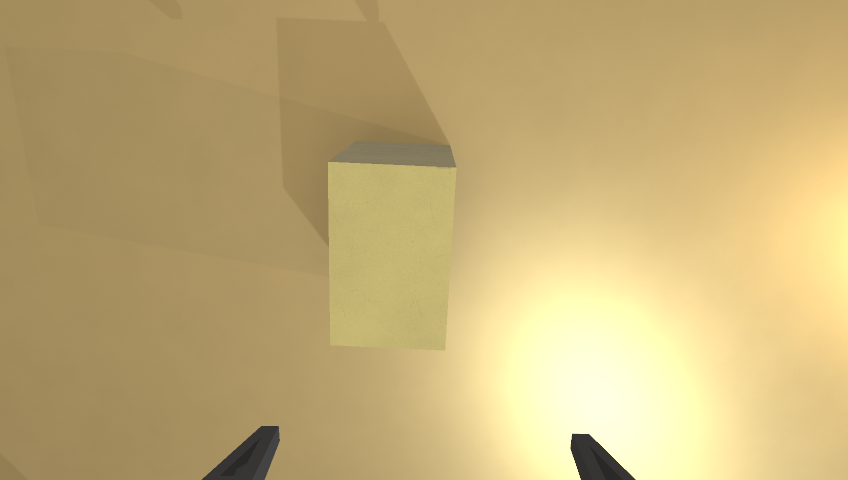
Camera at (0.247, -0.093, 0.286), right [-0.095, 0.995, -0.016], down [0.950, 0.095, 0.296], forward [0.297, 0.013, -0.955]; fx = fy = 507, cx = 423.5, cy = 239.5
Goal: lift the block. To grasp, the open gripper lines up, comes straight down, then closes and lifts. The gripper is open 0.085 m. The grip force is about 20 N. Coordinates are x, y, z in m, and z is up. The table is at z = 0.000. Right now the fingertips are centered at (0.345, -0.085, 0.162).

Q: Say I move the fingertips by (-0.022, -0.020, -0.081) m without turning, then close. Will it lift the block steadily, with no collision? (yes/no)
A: no

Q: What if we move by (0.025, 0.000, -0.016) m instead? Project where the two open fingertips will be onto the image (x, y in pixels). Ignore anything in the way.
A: (292, 464) and (544, 471)
